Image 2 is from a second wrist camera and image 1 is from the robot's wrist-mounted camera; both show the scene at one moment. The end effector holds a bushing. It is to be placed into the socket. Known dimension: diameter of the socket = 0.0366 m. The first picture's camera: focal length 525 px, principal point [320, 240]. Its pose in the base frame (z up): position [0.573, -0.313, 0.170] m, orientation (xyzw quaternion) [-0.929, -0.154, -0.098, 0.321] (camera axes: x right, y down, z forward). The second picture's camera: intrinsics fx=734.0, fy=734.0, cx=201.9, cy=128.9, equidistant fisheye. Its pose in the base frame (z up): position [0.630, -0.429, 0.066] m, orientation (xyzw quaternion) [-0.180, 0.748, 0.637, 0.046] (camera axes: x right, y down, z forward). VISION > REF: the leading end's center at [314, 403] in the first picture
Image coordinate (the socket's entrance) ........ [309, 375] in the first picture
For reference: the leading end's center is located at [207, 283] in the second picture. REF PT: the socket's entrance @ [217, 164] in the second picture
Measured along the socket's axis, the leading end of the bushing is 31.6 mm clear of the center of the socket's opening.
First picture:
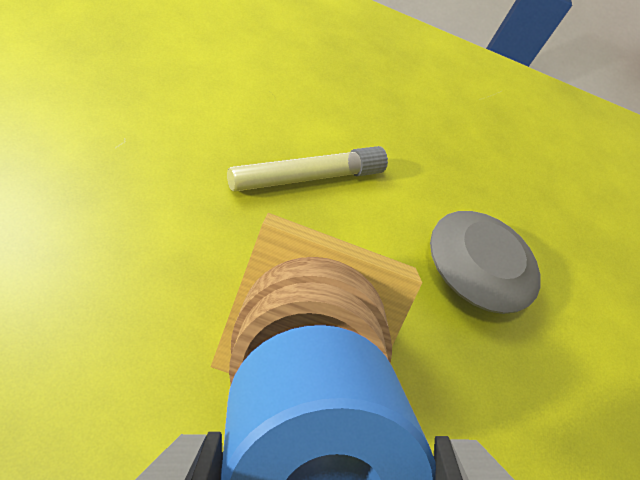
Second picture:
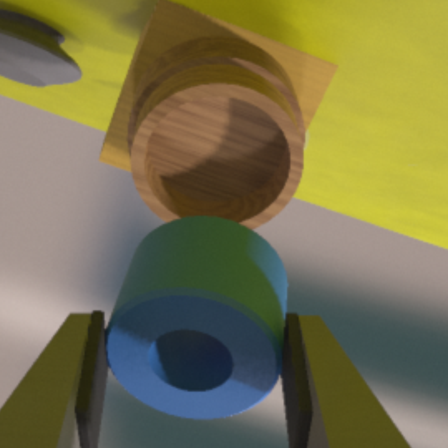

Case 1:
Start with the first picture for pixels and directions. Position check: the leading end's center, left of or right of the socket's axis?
right
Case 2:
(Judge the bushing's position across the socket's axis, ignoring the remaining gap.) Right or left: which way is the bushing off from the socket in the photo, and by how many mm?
Right, 1.7 mm
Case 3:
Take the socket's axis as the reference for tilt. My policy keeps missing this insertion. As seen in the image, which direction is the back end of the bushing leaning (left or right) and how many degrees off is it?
Right, 8 degrees
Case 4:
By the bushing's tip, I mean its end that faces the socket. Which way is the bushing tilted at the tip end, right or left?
Left
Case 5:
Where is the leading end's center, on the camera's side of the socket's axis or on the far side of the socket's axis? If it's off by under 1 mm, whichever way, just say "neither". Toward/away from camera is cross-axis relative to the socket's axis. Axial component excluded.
camera's side
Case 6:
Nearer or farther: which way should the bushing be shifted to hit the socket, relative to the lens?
Farther
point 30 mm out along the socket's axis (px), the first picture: [303, 450]
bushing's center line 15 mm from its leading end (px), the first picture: [323, 453]
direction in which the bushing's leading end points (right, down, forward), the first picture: [-0.11, -0.29, 0.95]
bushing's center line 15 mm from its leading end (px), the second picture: [198, 326]
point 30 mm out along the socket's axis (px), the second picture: [220, 231]
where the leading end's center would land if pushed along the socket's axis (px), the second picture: [206, 207]
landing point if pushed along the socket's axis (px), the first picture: [318, 332]
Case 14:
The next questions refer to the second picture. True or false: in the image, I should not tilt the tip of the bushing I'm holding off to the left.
False
